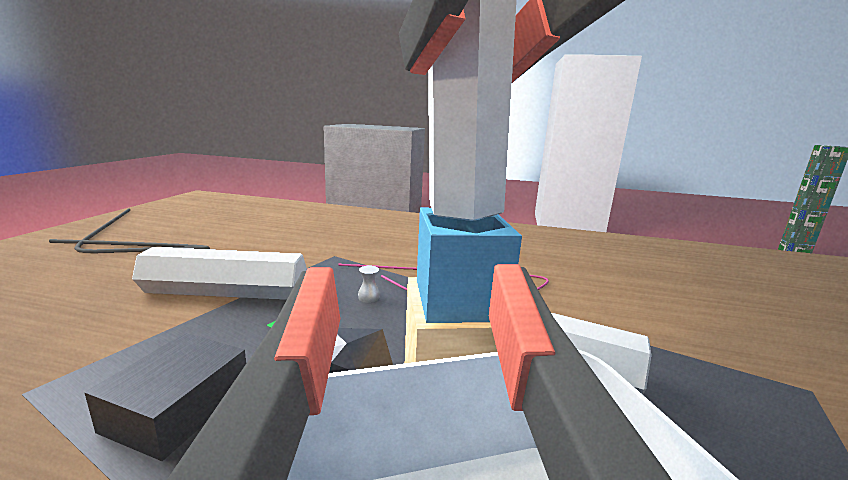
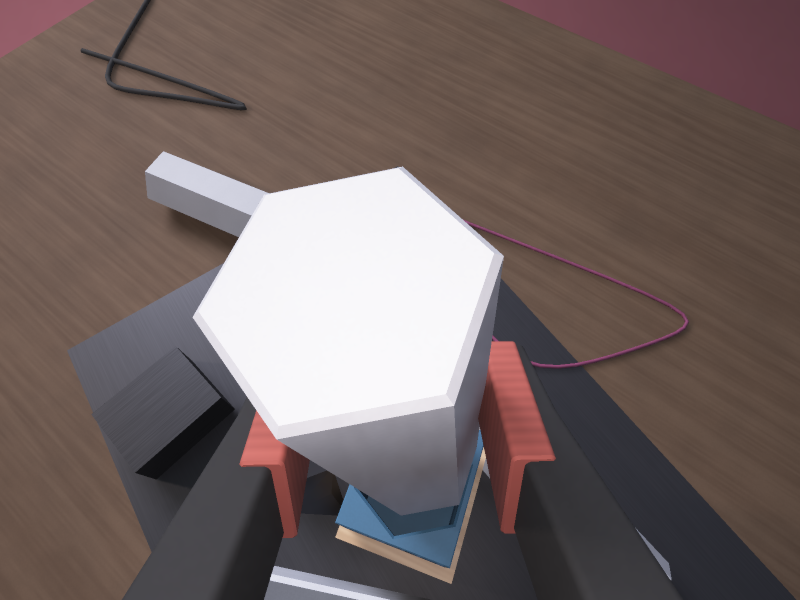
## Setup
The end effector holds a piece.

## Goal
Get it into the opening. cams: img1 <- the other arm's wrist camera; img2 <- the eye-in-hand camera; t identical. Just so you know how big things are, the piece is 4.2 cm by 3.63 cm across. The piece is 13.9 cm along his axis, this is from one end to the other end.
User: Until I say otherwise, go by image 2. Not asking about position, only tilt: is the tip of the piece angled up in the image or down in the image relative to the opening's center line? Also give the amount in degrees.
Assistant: 1° up
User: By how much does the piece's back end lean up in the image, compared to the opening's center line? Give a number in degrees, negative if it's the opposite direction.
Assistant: -1
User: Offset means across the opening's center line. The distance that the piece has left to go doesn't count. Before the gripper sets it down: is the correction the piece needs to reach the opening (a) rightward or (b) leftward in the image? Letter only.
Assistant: b
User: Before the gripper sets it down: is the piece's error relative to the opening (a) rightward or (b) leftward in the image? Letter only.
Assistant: a
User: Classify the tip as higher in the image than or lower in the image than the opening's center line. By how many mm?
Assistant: 6 mm higher
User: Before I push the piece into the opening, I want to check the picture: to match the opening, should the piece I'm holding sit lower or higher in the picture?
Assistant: lower
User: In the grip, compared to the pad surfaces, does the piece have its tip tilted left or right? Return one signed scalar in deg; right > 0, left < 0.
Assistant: 6
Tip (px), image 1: (465, 209)
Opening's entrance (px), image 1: (465, 219)
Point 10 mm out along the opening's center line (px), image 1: (467, 201)
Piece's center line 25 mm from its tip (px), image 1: (466, 163)
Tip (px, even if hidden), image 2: (421, 458)
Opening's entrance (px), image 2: (413, 476)
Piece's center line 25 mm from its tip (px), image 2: (415, 446)
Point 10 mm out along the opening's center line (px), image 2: (413, 471)
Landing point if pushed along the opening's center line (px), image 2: (421, 460)
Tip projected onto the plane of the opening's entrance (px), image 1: (464, 216)
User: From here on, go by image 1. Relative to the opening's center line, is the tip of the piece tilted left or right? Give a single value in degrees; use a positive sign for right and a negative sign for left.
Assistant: 3
